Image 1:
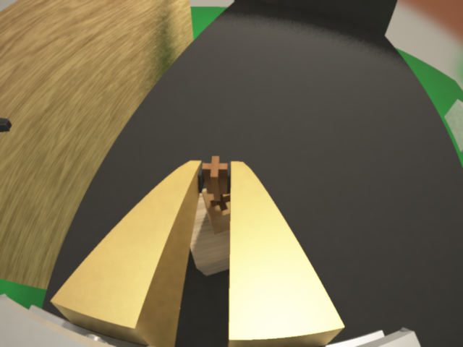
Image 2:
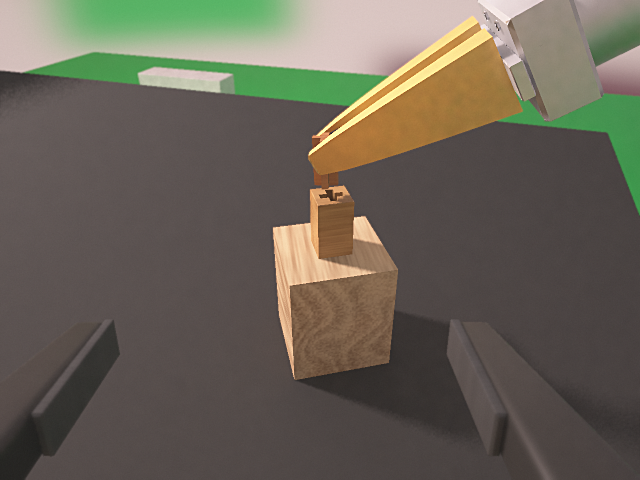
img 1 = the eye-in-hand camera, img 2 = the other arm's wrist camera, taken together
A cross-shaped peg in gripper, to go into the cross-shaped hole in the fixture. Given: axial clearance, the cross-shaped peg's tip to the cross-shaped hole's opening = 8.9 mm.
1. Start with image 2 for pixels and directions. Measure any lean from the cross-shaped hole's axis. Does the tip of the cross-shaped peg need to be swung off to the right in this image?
No.
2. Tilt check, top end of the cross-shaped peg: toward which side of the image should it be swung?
Right
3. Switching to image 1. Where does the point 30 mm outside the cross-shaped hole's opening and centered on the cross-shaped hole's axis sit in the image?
[219, 180]
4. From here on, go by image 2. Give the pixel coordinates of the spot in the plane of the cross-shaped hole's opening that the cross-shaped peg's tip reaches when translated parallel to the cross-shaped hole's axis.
[326, 196]
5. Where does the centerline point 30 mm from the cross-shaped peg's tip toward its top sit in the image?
[324, 138]
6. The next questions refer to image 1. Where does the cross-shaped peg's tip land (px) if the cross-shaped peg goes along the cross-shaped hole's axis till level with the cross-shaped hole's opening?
[218, 197]
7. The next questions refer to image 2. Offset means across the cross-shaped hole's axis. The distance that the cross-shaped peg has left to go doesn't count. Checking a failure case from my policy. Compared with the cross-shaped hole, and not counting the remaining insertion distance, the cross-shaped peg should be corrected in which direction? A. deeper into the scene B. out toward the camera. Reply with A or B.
A
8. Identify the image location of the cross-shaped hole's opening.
[331, 195]
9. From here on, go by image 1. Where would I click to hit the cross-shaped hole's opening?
[221, 200]
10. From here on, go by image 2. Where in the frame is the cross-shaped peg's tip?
[326, 183]
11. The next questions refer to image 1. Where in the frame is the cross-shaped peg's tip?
[217, 191]
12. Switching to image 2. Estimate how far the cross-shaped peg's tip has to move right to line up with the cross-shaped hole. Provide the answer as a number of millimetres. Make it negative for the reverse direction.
3.3
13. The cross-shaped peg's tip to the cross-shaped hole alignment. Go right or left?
Right
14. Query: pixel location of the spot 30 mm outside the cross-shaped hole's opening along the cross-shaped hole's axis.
[331, 151]
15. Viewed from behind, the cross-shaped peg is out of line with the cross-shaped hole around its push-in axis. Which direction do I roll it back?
Counterclockwise
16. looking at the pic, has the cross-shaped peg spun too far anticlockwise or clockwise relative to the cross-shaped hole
clockwise
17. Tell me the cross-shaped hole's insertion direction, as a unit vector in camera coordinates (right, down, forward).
[0.01, 0.84, 0.54]
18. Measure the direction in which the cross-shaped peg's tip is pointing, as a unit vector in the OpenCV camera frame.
[0.04, 0.84, 0.55]
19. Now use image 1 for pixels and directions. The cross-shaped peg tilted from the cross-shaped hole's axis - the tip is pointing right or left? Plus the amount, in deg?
Right, 0.5°
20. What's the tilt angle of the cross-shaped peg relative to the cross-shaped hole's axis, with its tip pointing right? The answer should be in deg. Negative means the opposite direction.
0.5
